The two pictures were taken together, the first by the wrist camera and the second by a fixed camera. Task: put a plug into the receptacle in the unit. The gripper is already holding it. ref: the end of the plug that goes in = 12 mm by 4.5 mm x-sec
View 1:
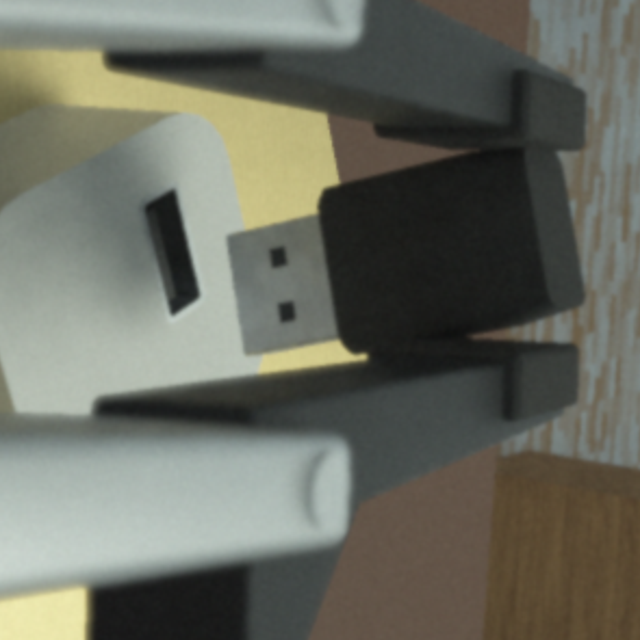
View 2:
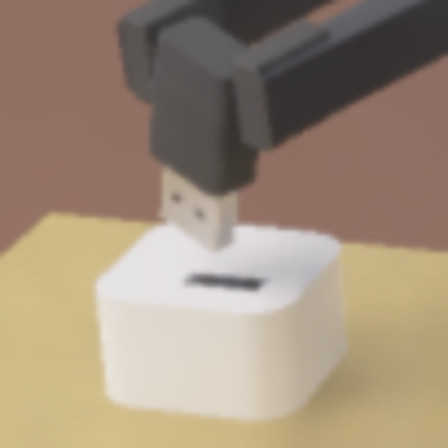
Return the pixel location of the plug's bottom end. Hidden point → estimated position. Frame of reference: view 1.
[246, 295]
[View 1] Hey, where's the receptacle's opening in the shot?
[172, 252]
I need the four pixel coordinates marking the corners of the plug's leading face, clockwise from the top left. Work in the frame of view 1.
[223, 234], [250, 236], [269, 354], [242, 356]
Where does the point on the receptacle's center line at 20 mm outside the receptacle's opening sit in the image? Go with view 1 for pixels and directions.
[338, 272]
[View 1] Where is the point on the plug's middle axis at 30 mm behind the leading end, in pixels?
[522, 234]
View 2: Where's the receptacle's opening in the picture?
[225, 282]
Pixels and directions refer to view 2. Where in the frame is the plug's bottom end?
[197, 231]
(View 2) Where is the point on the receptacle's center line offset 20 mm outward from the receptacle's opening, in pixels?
[215, 159]
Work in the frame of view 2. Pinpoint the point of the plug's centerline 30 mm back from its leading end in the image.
[209, 66]
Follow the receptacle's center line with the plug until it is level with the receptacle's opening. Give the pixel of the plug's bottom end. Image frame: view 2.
[201, 280]
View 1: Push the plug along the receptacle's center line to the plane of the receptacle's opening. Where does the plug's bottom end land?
[182, 286]
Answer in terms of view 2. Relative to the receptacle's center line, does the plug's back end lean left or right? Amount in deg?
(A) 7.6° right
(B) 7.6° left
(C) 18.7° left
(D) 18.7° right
A
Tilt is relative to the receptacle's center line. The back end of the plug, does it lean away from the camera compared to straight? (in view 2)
No
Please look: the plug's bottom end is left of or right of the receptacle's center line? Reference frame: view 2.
Left
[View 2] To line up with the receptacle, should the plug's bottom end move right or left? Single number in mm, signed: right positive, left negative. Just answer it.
4
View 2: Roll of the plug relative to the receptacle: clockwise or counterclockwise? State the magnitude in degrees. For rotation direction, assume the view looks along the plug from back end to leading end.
Clockwise, 25.5°
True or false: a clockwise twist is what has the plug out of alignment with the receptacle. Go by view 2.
True
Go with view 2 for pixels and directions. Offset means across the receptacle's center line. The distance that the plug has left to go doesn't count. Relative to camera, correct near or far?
Near
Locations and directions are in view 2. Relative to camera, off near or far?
Far
